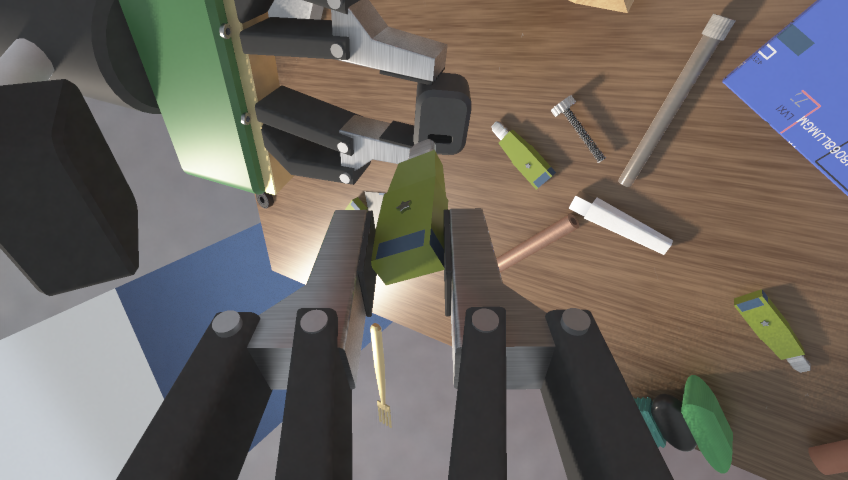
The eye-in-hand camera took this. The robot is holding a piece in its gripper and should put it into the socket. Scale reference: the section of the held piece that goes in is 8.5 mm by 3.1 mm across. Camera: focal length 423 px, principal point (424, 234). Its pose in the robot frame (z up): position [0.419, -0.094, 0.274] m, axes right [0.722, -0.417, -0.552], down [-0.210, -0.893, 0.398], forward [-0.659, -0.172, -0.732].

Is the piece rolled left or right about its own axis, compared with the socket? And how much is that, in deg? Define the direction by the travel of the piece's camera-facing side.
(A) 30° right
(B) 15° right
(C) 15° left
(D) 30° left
D
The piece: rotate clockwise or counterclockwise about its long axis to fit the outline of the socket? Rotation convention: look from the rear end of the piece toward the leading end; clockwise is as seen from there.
Clockwise
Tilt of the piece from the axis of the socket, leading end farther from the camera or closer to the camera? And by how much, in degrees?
Farther, 2°
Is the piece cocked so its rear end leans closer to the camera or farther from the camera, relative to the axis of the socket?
Closer
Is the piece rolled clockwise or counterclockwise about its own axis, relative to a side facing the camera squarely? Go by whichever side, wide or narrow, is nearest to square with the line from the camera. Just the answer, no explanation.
Counterclockwise
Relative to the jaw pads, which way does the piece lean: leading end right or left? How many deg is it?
Right, 3°
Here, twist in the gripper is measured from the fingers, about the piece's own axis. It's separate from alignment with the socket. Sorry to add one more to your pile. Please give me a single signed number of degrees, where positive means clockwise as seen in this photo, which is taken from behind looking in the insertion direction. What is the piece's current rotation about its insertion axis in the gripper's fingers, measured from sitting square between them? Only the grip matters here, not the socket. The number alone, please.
-24
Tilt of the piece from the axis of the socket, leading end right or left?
Right
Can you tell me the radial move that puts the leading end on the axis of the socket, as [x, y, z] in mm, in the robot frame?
[-0.7, -8.4, -4.8]
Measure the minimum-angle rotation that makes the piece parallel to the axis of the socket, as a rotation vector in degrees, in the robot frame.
[3, 2, 0]
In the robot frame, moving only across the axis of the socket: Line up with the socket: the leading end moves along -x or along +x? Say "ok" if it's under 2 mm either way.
ok
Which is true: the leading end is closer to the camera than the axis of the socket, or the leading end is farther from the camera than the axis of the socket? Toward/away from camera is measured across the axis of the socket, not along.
Closer
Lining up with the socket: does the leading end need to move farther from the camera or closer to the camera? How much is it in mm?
Farther, 8 mm
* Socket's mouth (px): (440, 139)
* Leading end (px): (423, 144)
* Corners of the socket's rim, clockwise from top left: (428, 134), (452, 135), (451, 144), (427, 142)
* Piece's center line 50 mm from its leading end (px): (407, 255)
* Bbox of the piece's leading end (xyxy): [414, 138, 432, 149]
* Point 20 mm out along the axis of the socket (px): (440, 171)
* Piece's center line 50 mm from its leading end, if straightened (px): (420, 260)
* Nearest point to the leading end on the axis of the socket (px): (440, 165)
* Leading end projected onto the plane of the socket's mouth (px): (424, 118)
